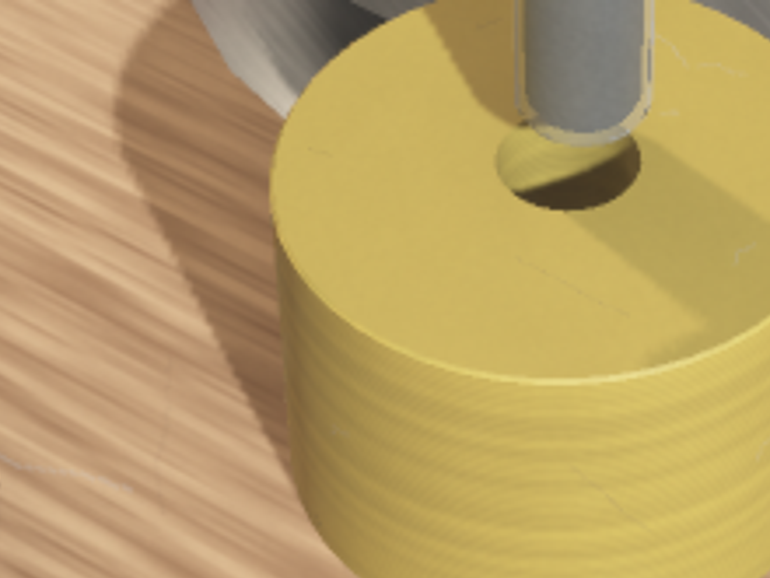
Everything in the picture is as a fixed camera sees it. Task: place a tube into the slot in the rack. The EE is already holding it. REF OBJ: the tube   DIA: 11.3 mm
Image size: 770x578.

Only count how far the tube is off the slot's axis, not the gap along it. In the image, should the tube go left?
Yes

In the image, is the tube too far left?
No

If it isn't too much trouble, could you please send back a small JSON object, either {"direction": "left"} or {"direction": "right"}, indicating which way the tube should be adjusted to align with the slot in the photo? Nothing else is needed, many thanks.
{"direction": "left"}
